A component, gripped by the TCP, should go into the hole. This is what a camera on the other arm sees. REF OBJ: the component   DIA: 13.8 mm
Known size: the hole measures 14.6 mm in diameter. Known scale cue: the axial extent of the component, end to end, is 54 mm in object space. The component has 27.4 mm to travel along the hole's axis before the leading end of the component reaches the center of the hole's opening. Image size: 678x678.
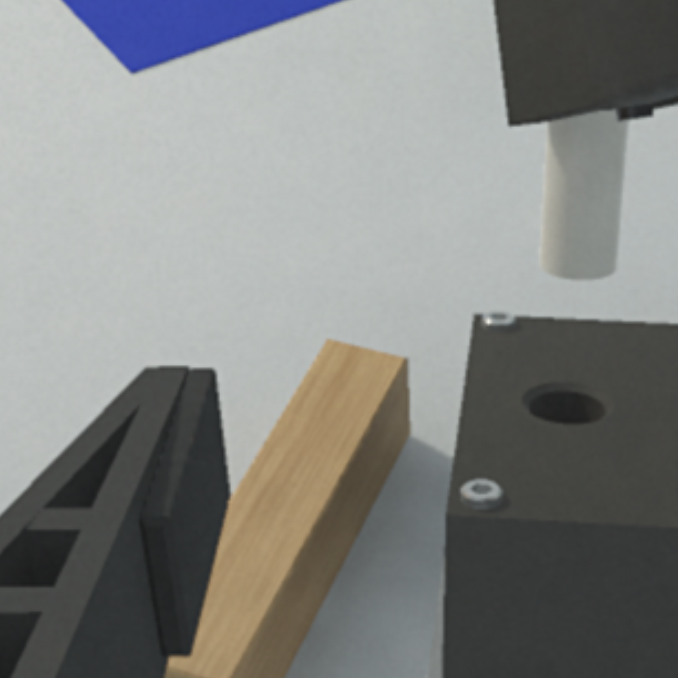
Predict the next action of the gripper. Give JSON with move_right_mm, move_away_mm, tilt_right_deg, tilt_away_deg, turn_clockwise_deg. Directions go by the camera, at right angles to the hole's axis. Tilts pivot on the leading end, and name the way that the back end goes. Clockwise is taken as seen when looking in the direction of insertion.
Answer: {"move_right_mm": -0.2, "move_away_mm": 0.0, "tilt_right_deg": 0, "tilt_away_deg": 0, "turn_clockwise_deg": 0}
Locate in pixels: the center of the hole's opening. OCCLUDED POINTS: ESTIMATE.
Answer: (567,402)
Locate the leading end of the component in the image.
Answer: (578,265)
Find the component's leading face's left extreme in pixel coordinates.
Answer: (539,263)
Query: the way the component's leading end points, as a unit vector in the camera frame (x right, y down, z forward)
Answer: [-0.02, 0.86, 0.50]
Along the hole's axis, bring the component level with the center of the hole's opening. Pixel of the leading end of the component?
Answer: (568,402)
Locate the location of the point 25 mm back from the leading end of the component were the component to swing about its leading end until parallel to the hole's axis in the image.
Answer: (587,126)
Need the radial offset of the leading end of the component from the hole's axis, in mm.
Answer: 0.2 mm
